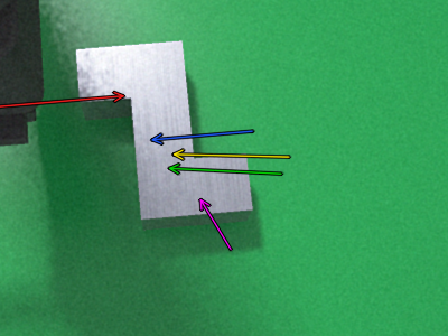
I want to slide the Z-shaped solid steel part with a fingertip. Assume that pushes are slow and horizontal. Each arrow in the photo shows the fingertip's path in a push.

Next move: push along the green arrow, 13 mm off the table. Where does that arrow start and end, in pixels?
From (281, 173) to (169, 168)

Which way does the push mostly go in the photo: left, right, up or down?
left

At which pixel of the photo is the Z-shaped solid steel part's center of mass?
(162, 136)

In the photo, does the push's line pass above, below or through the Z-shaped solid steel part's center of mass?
Below it

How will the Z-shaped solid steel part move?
It slides, and turns clockwise by about 15° (seen from above).
